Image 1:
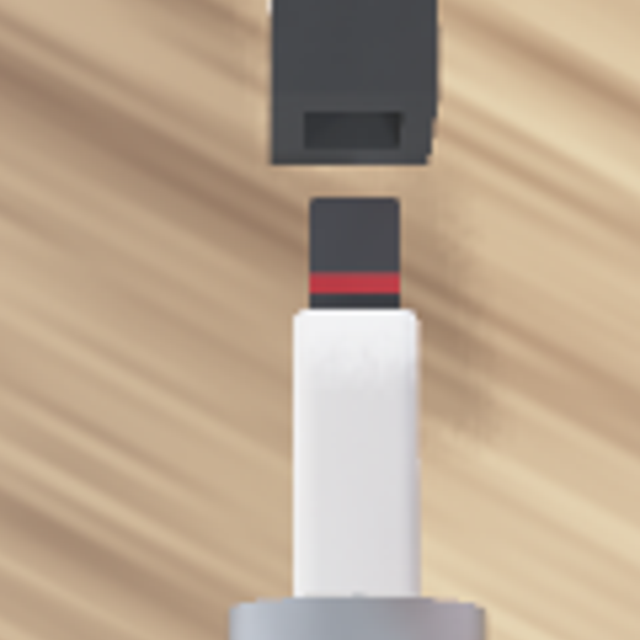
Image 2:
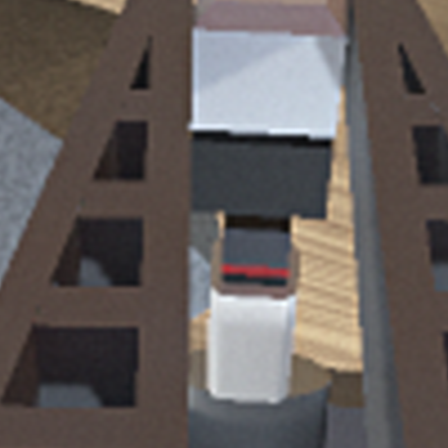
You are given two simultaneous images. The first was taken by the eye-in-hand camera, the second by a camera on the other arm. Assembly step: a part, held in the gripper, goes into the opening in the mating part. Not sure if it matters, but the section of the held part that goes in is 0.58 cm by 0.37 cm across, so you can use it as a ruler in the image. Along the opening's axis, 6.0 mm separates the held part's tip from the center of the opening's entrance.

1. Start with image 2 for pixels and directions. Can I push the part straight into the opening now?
Yes. It's lined up and straight, so slide it straight in.

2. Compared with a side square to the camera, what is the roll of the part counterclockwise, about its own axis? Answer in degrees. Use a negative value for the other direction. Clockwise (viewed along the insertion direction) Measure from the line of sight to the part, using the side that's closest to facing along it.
0
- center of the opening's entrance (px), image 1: (352, 130)
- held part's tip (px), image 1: (353, 212)
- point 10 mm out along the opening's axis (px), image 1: (353, 268)
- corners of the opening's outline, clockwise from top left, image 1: (305, 112), (402, 112), (398, 148), (303, 148)
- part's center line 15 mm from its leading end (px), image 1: (355, 425)
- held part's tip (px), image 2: (258, 213)
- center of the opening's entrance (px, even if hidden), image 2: (260, 171)
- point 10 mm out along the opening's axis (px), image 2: (256, 239)
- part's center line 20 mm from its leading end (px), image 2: (251, 333)
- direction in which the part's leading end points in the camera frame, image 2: [-0.01, -0.65, -0.76]
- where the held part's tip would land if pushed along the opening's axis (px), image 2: (260, 171)
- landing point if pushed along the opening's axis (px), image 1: (352, 130)
